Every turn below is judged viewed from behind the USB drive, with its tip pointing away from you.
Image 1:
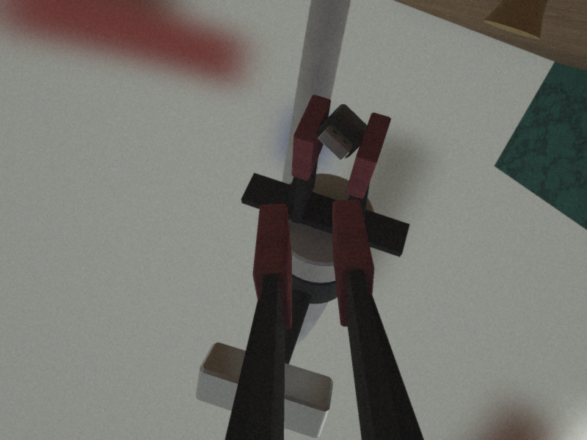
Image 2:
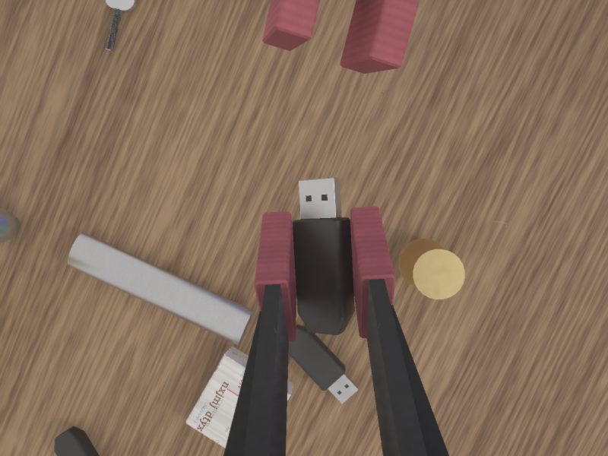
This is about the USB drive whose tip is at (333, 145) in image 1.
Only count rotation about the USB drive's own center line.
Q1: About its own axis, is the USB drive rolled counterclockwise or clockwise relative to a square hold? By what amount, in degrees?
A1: counterclockwise, 27°

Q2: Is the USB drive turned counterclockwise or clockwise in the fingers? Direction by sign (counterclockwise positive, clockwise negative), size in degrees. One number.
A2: 27
